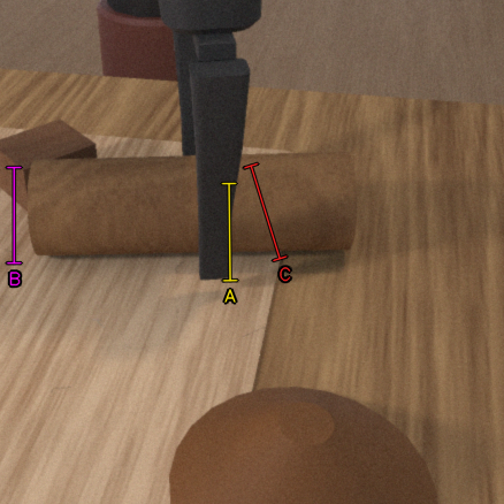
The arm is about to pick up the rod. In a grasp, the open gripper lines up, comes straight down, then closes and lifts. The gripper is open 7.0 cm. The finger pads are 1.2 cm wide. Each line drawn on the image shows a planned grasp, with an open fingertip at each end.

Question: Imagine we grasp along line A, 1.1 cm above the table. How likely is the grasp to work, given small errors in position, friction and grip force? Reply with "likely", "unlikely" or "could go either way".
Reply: likely
